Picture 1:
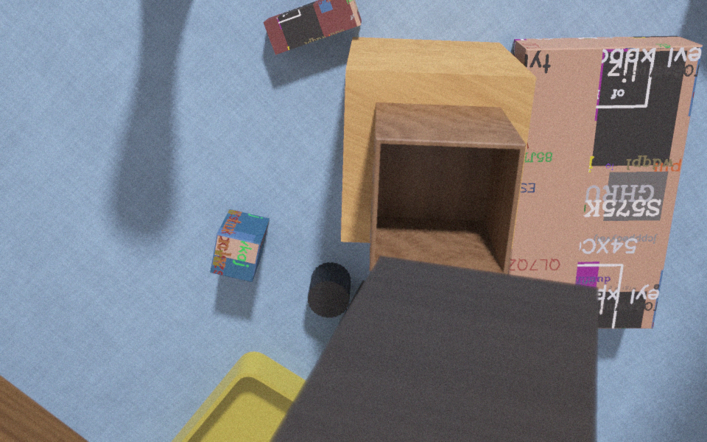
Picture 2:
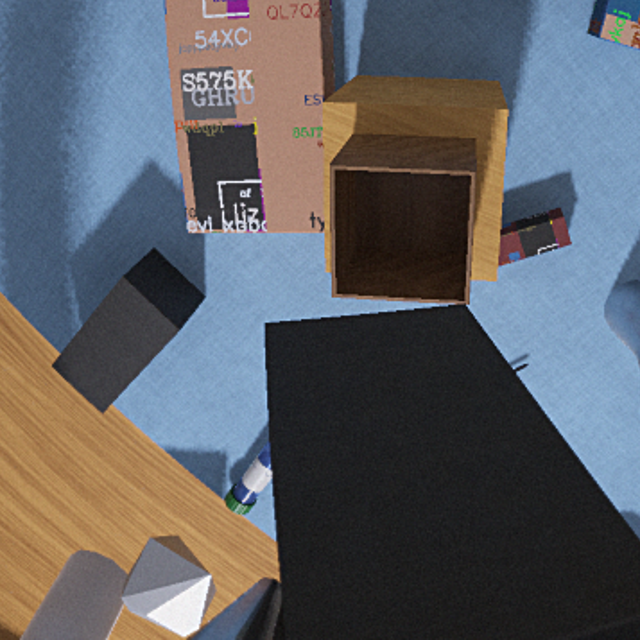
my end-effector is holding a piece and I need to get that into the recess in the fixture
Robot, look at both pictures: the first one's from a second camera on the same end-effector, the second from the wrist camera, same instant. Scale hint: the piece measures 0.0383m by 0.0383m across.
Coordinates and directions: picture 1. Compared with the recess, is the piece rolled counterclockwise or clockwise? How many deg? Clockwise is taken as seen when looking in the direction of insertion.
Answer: counterclockwise, 2°
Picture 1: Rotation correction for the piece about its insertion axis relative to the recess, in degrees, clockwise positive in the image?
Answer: +2
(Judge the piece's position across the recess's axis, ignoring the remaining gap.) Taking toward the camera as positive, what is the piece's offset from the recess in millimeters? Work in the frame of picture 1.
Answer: 4.3 mm
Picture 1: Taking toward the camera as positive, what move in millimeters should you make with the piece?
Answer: -4.3 mm
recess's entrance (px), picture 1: [444, 210]
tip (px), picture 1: [477, 357]
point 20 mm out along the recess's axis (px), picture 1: [451, 238]
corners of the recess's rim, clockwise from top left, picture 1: [380, 143], [520, 149], [503, 273], [374, 267]
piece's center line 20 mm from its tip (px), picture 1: [458, 429]
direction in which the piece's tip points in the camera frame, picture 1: [0.31, -0.42, 0.85]
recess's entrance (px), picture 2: [401, 237]
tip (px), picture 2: [370, 400]
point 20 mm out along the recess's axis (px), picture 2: [394, 262]
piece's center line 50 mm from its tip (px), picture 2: [428, 574]
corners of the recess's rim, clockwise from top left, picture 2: [334, 169], [471, 175], [464, 301], [336, 294]
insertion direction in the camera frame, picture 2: [0.04, -0.31, 0.95]
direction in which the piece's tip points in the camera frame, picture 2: [-0.24, -0.26, 0.94]
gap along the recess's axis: 82.1 mm
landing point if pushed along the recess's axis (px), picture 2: [405, 249]
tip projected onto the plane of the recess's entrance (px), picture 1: [440, 198]
